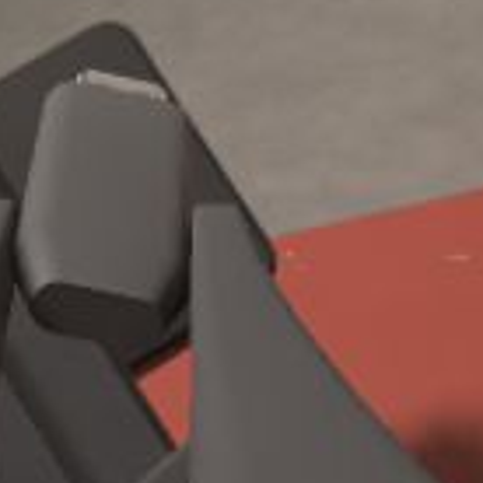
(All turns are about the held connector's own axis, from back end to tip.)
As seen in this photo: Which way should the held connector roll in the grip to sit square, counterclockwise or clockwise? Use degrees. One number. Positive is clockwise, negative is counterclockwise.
-12
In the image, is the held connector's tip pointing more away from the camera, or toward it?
Away
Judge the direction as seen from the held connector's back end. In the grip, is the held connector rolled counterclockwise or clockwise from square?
Clockwise
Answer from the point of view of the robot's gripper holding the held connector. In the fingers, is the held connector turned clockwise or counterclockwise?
Clockwise
